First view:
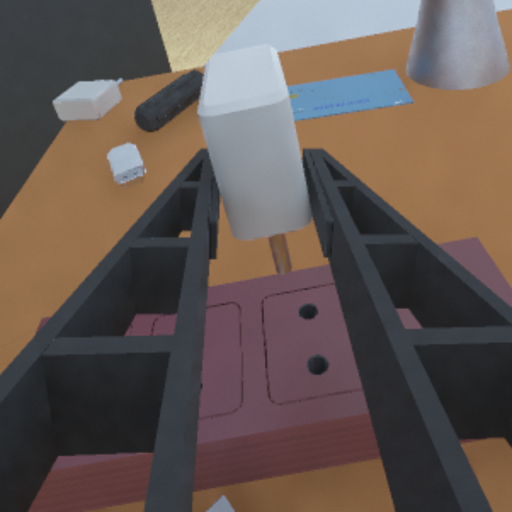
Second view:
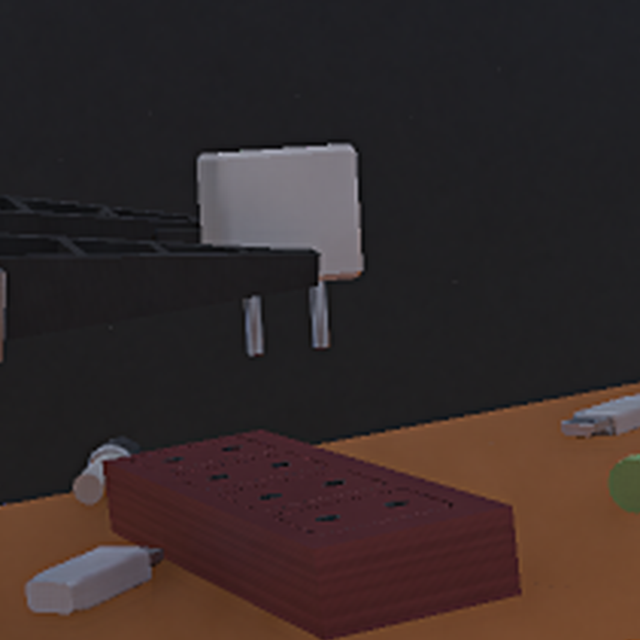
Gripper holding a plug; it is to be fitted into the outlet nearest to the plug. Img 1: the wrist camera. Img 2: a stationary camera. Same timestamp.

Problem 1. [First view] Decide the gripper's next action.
Tilt the plug's upper end 4 degrees towards the camera, pivoting on its lower end. Shift the plug 3.5 mm right and 2.4 mm towards the camera. Then slide it straight in.

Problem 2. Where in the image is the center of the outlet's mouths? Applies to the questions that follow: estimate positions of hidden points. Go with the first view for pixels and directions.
(312, 336)

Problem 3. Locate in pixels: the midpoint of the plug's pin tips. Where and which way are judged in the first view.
(281, 246)

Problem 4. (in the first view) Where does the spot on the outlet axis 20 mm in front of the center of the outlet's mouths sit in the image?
(303, 291)

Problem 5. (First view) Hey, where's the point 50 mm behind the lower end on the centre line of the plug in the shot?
(243, 83)

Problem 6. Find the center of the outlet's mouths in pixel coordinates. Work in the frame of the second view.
(302, 489)

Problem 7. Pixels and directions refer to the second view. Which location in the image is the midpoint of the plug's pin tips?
(288, 351)

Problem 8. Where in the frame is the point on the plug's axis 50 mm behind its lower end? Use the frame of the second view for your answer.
(276, 161)

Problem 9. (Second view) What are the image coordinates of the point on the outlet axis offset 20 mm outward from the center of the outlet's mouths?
(293, 416)

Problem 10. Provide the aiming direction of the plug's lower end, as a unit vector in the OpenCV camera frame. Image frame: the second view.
[0.07, 0.99, 0.14]

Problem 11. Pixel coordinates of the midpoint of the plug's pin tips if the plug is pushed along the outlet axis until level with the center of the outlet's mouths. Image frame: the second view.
(305, 486)

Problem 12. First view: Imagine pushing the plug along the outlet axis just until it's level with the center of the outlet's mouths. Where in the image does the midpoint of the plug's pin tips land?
(300, 332)

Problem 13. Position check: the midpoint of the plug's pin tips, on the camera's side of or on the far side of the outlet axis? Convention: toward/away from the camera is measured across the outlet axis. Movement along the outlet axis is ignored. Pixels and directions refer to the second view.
Far side
